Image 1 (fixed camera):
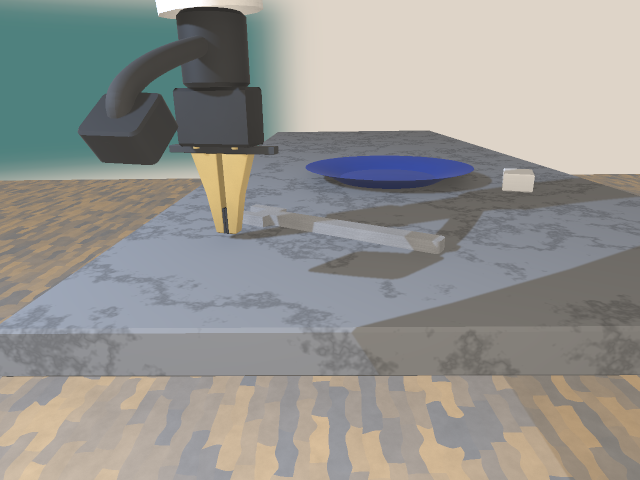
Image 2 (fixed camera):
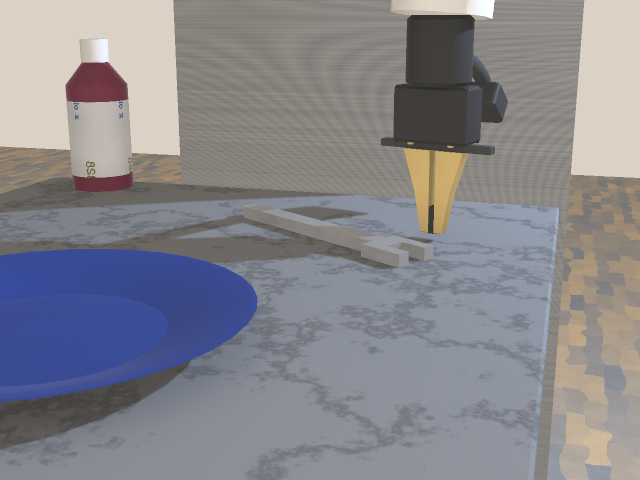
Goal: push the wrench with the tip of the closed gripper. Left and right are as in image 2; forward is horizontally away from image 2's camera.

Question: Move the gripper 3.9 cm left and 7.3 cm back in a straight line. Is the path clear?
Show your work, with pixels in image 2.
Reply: Path of the gripper's tip: (433, 232) to (392, 257)
Height above the table: 0.6 cm to 0.6 cm
After 3.7 cm, a finger hits the wrench at (402, 237).
Answer: No
